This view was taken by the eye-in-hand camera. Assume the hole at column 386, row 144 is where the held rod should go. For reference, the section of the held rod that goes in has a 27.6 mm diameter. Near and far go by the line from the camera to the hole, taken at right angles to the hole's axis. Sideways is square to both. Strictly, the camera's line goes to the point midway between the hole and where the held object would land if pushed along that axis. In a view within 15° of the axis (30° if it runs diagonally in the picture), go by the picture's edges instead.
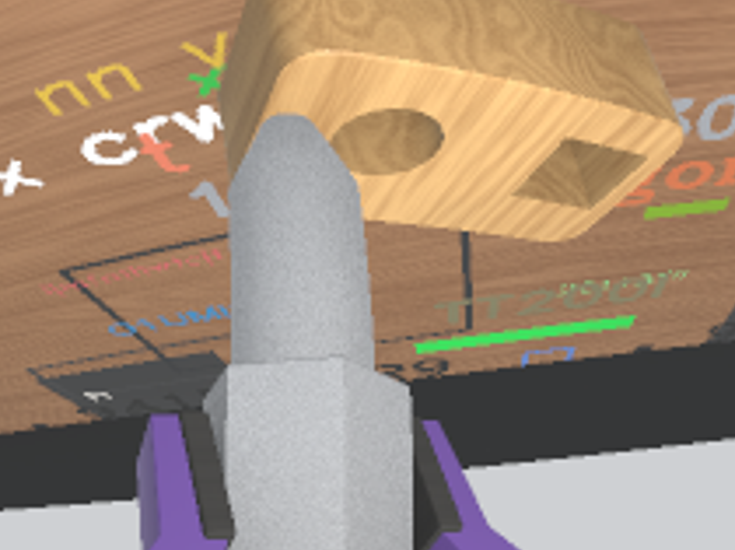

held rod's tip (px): (287, 130)
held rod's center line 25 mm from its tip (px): (296, 230)
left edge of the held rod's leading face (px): (260, 133)
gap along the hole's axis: 2.9 mm
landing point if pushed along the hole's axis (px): (285, 119)
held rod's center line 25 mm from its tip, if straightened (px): (305, 231)
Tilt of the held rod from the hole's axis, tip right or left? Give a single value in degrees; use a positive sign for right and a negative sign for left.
4
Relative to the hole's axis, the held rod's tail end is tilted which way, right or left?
left
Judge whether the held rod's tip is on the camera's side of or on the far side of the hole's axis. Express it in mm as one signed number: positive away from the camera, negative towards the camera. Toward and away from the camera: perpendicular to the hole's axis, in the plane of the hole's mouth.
-16.0
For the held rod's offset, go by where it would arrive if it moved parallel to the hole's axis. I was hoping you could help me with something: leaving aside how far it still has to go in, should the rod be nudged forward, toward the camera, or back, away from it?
back
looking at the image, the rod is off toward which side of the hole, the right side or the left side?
the left side
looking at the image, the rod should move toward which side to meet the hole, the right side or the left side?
the right side
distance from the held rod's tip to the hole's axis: 26.9 mm
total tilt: 4°
